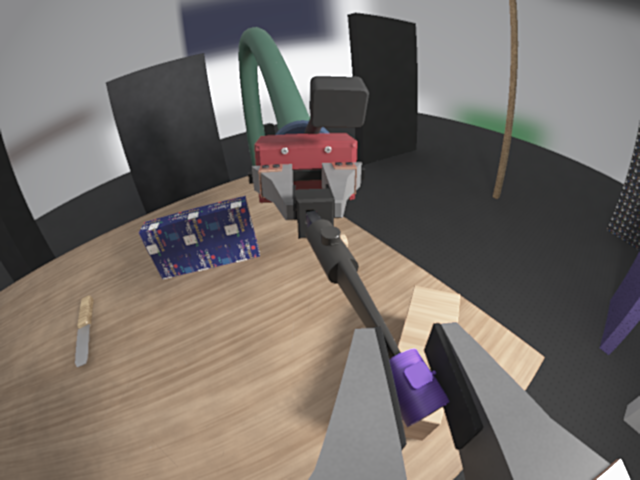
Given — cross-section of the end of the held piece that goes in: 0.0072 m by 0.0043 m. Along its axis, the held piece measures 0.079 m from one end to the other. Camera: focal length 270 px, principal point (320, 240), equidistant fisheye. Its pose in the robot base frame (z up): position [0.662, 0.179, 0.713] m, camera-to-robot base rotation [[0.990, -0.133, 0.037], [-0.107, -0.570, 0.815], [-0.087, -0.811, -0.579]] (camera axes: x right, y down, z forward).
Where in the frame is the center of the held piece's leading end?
(311, 218)
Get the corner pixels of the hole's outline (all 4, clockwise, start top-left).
(305, 210), (314, 209), (314, 223), (305, 223)
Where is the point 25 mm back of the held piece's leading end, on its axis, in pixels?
(336, 260)
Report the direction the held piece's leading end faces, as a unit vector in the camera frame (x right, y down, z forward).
[-0.35, -0.60, 0.72]
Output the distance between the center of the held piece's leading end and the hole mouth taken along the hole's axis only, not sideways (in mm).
30.5 mm
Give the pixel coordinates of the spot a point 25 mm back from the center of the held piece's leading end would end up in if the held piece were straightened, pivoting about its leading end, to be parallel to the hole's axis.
(317, 253)
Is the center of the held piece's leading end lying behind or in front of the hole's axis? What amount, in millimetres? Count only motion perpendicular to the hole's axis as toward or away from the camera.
In front, 13.8 mm
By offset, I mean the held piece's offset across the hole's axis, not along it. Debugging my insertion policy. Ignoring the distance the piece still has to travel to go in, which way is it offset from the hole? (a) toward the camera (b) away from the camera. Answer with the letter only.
a
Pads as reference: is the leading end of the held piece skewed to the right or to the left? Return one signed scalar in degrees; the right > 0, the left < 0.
-20.6
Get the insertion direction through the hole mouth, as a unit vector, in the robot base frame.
[0.00, 1.00, -0.08]
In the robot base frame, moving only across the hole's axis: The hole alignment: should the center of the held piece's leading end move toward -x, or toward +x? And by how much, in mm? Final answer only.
0.0 mm
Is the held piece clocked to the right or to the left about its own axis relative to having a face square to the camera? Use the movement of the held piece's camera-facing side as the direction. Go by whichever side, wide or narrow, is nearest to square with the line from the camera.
Right
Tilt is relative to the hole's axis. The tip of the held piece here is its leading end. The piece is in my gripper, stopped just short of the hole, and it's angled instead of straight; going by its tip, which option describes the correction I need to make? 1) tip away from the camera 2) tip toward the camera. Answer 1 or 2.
1
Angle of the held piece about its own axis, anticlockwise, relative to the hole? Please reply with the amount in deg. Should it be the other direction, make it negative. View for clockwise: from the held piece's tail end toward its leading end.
3.6
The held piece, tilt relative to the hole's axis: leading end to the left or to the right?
Left
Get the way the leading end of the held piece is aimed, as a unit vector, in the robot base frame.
[-0.24, 0.97, 0.10]
